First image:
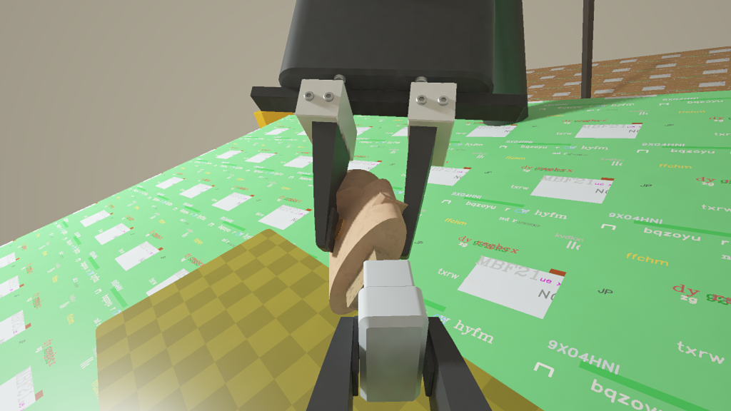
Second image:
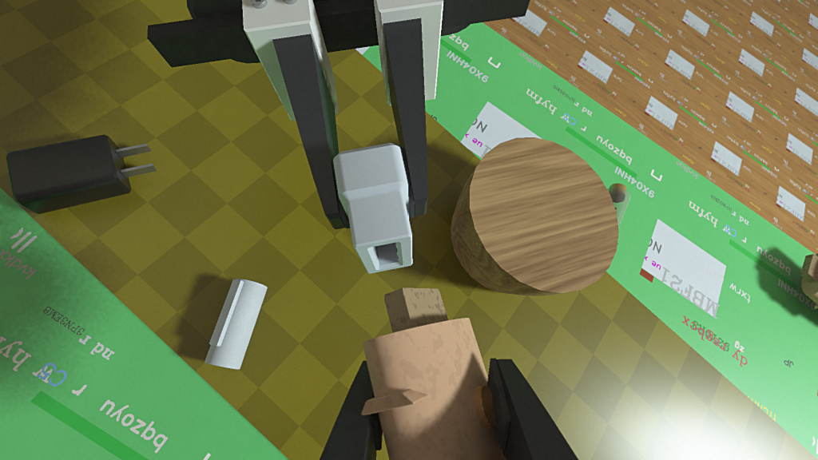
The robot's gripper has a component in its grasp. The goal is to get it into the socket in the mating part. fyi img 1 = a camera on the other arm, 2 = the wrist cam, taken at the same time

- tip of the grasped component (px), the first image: (368, 289)
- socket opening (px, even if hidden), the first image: (385, 297)
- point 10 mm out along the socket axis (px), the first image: (383, 275)
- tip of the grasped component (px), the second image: (413, 291)
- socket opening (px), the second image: (387, 257)
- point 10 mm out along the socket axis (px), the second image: (394, 296)
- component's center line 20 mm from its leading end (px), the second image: (434, 369)
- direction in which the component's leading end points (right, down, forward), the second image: [-0.27, -0.92, 0.29]
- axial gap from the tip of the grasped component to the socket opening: 9.0 mm
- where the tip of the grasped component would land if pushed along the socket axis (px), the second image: (406, 258)
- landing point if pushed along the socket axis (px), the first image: (369, 309)
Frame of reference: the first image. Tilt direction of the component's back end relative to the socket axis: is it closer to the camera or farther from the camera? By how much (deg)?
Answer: 1° farther
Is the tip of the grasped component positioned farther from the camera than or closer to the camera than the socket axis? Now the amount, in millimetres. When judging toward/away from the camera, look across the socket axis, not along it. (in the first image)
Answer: 4.9 mm farther
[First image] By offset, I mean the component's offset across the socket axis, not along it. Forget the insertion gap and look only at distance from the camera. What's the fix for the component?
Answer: Move it toward the camera.
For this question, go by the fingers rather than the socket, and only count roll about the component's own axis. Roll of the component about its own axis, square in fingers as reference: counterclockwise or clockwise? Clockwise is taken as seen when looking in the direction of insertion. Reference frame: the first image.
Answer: counterclockwise
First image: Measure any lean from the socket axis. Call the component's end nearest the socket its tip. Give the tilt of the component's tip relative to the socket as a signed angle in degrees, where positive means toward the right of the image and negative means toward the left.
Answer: +4°
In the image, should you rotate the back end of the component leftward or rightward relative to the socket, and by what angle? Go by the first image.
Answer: Rightward, 4°
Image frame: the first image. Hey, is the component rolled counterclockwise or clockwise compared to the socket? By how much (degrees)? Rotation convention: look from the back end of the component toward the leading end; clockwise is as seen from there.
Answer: 29° counterclockwise
